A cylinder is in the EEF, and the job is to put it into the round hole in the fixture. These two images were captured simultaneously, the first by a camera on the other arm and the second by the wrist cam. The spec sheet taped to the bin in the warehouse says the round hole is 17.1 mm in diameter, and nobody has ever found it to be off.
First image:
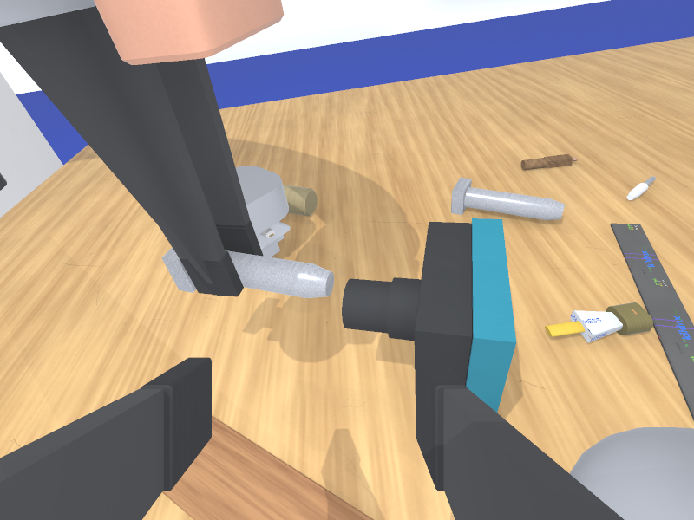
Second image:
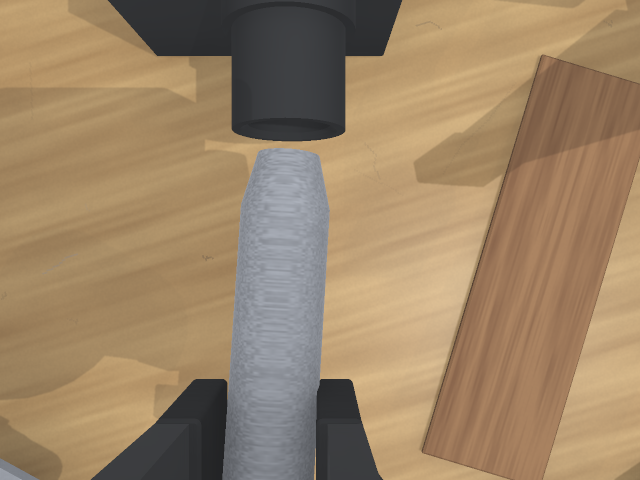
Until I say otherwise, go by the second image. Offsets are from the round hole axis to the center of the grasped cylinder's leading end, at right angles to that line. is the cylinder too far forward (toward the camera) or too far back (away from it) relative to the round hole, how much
too far forward, 13 mm
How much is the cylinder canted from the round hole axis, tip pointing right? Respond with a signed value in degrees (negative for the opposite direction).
4
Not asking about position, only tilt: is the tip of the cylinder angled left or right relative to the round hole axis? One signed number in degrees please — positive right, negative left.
4
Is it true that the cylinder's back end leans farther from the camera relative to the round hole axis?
no
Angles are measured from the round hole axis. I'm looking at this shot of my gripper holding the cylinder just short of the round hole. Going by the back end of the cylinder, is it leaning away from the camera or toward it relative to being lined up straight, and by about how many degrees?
Toward the camera, 3°
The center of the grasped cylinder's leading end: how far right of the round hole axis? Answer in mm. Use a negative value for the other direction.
0
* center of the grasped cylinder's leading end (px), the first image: (329, 284)
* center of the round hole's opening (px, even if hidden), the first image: (348, 303)
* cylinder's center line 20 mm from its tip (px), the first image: (289, 277)
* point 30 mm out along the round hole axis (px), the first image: (289, 297)
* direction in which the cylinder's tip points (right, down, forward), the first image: [0.95, 0.14, -0.27]
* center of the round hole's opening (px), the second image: (288, 130)
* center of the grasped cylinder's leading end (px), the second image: (288, 155)
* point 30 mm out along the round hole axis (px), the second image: (288, 277)
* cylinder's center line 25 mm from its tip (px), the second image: (280, 293)
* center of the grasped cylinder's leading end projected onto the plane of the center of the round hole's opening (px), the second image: (288, 116)
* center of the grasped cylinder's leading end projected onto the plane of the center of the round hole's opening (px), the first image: (344, 285)
